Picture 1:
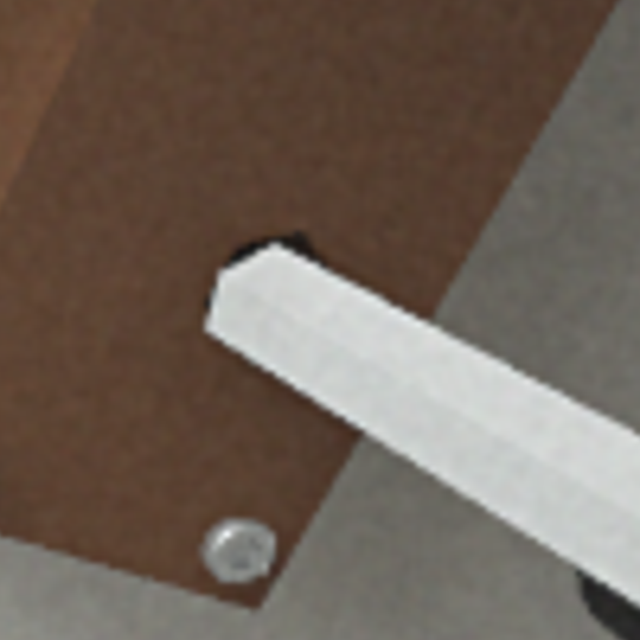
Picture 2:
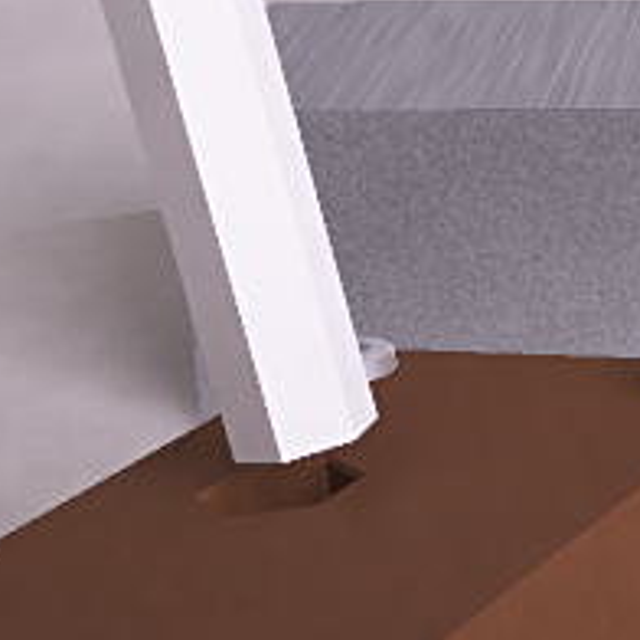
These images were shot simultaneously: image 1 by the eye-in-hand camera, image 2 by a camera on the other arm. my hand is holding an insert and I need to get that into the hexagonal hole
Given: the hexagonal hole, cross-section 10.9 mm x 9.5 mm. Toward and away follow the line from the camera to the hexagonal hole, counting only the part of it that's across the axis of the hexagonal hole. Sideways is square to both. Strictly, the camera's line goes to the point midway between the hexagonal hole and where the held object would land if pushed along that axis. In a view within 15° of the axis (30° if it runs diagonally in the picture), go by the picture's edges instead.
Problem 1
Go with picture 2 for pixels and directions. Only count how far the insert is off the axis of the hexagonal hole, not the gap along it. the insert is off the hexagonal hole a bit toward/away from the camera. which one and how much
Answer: toward, 1 mm
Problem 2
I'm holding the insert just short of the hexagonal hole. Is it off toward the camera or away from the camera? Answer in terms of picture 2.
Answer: It's off toward the camera.
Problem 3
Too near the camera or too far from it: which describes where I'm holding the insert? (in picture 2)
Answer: Too near the camera.
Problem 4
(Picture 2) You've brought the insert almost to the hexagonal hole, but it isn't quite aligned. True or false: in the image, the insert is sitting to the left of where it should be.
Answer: False
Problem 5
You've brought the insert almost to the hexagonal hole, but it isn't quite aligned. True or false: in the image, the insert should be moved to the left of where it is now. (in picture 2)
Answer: True
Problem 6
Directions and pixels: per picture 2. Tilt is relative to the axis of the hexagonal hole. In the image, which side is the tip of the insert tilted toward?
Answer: Right
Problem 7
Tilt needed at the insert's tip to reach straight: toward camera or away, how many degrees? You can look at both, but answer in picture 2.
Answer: Away, 5°
